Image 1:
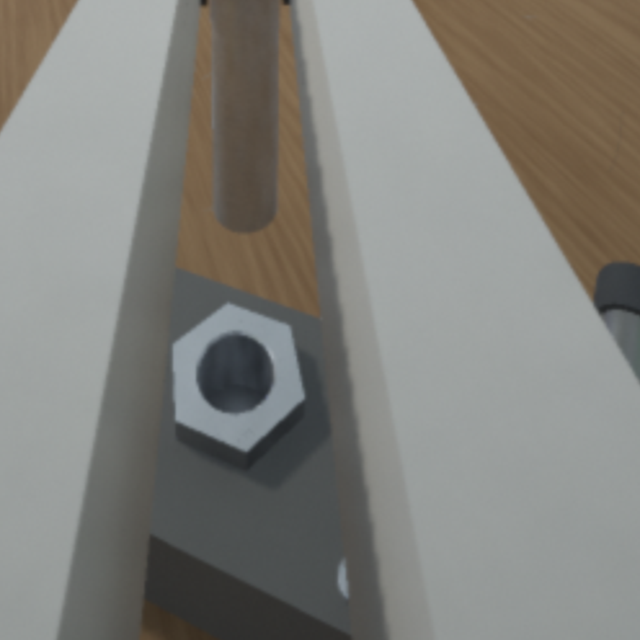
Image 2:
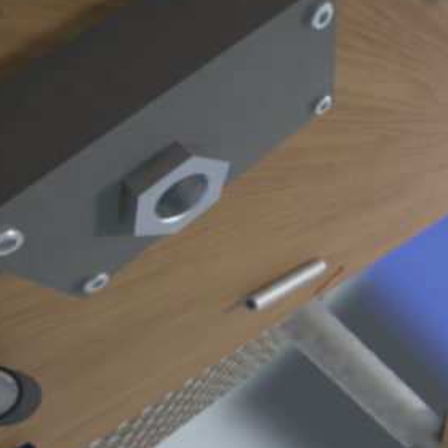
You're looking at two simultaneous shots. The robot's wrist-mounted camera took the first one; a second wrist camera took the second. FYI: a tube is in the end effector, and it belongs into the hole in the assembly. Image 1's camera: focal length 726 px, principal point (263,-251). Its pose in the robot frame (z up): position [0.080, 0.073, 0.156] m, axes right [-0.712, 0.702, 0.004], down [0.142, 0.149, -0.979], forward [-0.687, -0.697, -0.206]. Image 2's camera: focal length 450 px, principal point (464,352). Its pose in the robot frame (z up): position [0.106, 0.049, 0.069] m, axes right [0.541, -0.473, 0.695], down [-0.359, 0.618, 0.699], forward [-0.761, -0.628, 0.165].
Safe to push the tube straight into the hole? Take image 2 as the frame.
Not yet. Shift the tube 1.4 mm toward the top of the picture and 1.2 mm nearer to the camera. Then slide it straight in.
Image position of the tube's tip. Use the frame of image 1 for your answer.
(245,205)
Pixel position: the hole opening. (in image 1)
(236,370)
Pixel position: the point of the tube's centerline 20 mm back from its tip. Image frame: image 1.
(245,103)
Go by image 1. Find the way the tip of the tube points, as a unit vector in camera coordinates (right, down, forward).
[0.00, 0.98, 0.21]
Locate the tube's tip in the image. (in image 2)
(297,314)
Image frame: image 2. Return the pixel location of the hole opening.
(183,198)
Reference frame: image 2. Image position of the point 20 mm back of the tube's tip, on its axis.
(359,373)
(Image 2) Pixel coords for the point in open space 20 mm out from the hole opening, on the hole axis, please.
(253,264)
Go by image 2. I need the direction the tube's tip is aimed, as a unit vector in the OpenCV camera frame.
[-0.70, -0.70, -0.17]
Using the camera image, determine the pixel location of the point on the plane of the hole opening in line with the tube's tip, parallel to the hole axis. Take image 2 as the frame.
(180,204)
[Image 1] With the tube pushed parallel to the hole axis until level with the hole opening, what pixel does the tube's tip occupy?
(245,366)
